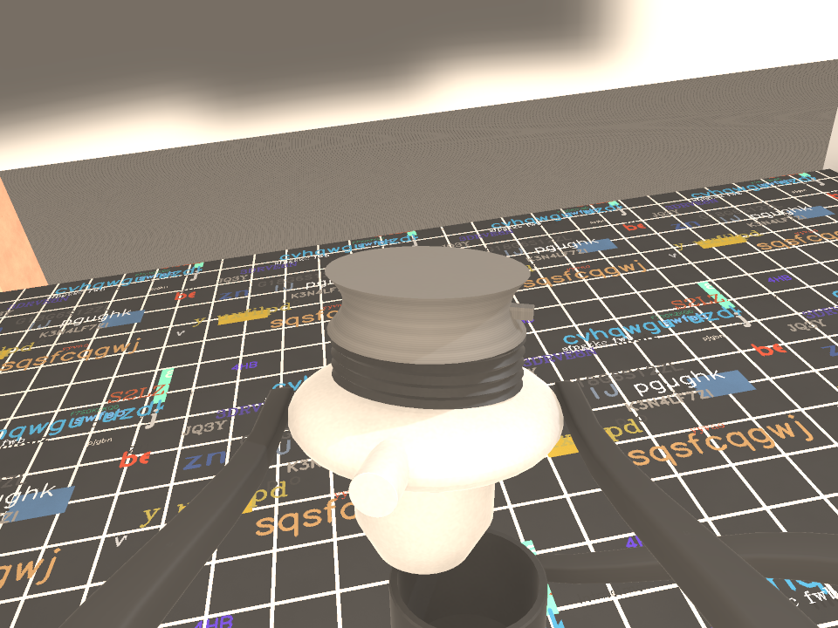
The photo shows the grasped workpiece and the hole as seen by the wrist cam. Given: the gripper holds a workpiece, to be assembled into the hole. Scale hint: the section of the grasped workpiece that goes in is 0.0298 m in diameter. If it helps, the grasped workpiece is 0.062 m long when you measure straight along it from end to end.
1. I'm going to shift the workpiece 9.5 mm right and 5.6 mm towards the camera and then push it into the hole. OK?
Not yet. Swing the workpiece's rear end 2 degrees towards the camera, pivoting on its tip. Then make that move, and slide it straight in.
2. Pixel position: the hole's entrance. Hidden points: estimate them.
(467, 576)
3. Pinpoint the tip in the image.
(423, 541)
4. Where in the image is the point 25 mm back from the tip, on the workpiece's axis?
(424, 440)
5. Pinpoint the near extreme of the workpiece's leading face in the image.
(422, 574)
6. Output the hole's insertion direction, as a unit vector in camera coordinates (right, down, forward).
[0.02, 0.93, 0.36]
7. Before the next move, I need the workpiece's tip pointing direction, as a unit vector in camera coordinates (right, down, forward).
[-0.01, 0.95, 0.32]
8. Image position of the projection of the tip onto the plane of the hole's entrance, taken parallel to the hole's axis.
(423, 558)
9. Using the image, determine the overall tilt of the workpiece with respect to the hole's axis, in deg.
3
